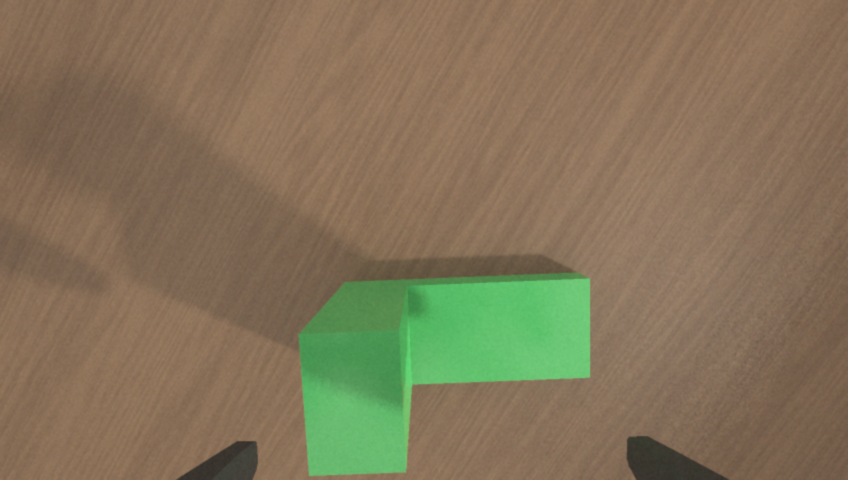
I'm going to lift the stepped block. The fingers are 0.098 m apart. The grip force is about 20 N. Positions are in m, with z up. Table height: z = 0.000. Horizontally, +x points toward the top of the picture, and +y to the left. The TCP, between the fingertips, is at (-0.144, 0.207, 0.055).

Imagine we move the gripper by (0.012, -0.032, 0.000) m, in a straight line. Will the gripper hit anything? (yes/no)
yes

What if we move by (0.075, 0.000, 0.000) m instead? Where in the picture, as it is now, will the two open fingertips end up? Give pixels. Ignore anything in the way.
(245, 167) and (642, 161)

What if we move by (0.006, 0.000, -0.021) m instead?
(282, 395) and (596, 391)
